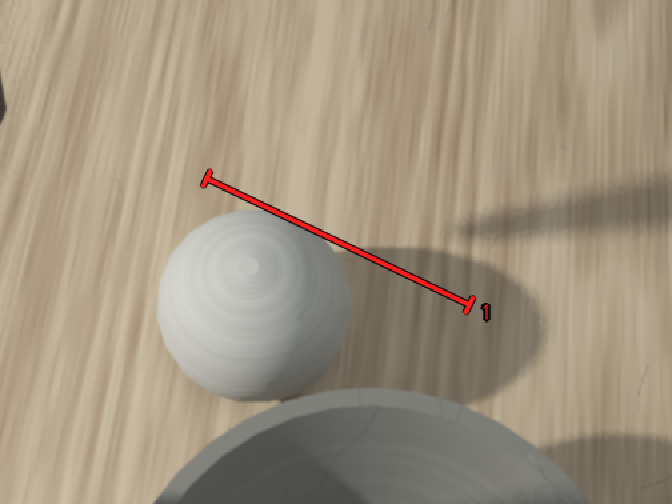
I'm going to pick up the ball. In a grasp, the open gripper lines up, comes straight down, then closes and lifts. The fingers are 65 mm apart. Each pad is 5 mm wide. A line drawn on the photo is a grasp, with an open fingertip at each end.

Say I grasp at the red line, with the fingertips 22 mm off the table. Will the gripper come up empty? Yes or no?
Yes
